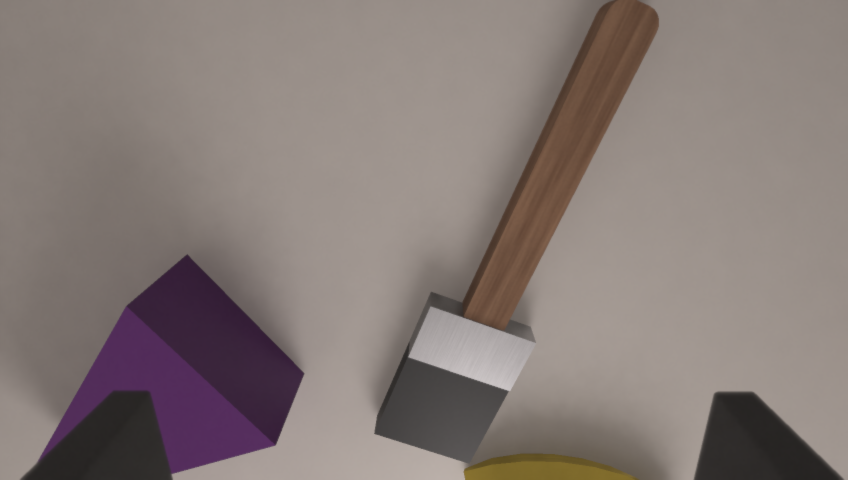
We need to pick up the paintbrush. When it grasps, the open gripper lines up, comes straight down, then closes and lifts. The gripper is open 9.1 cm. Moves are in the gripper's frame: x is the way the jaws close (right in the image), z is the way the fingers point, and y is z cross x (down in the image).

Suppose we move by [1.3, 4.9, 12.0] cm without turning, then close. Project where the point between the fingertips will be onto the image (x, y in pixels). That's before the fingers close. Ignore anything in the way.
[465, 323]

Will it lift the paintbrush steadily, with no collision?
Yes.
